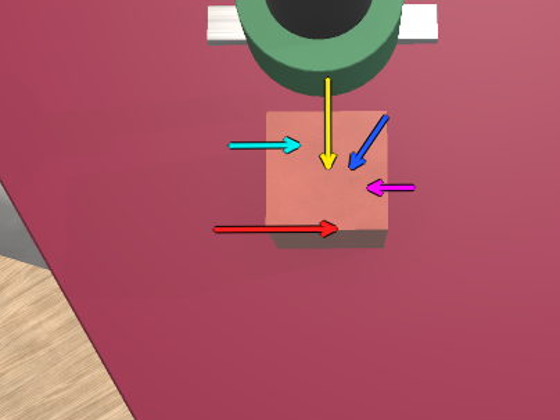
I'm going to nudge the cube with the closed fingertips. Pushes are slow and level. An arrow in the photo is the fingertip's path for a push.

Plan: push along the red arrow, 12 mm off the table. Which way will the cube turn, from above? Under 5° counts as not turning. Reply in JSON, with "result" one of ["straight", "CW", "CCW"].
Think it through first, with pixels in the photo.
The push goes from [215, 229] to [334, 228].
In the photo, it goes mostly right.
The center of mass is at [328, 184]. Projected to the push's height, it's at [330, 192].
The push's line passes below the center of mass.
Pushing right, below the center of mass, turns it counterclockwise.
Answer: {"result": "CCW"}
